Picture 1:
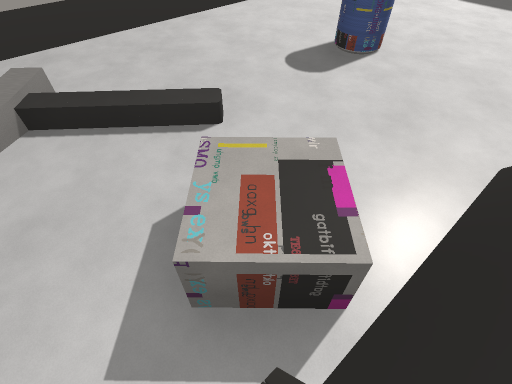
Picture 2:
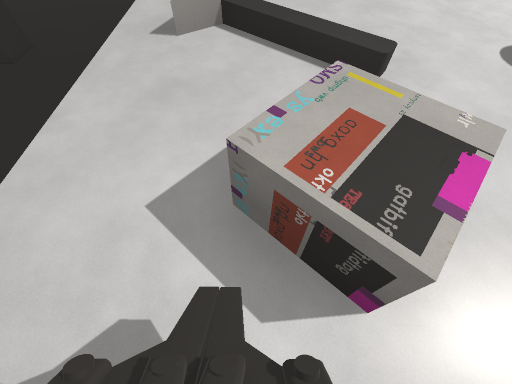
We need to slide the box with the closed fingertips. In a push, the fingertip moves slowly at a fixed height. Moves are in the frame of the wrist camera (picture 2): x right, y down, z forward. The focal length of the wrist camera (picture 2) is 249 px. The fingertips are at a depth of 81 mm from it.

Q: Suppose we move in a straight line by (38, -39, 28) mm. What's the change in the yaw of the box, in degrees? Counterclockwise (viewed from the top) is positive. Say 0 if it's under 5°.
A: 0

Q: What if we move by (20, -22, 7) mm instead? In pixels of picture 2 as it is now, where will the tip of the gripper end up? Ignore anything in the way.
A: (278, 246)

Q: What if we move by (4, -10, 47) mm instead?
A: (241, 253)

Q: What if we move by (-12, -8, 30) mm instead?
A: (203, 267)

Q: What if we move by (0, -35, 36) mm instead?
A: (230, 205)

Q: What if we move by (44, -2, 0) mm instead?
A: (355, 314)

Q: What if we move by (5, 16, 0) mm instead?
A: (236, 369)

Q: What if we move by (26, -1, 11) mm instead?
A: (295, 300)
